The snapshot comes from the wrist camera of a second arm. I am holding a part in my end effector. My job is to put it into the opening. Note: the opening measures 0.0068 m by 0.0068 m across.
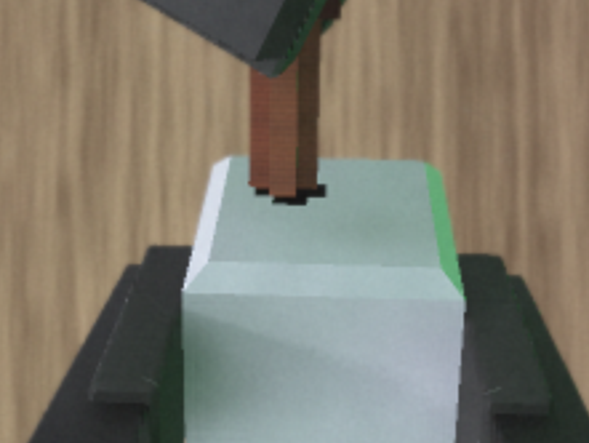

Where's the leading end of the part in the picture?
[283, 183]
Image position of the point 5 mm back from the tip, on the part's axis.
[284, 129]
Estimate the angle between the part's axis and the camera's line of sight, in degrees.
67
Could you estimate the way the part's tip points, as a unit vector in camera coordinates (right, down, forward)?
[-0.02, 0.94, 0.35]
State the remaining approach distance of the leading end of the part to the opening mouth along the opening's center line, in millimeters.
5.5 mm
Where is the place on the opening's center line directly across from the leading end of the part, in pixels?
[291, 137]
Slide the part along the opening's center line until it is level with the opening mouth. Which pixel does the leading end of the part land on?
[282, 240]
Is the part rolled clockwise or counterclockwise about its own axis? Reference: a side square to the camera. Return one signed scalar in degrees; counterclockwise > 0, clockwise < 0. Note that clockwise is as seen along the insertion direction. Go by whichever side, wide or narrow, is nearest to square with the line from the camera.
-2
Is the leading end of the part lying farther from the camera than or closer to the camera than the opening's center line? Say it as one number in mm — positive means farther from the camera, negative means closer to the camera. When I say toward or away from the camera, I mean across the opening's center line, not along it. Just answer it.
-11.2
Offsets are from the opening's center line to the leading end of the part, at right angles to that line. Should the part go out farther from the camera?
Yes
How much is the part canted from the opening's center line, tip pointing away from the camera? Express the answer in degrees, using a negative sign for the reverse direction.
-1
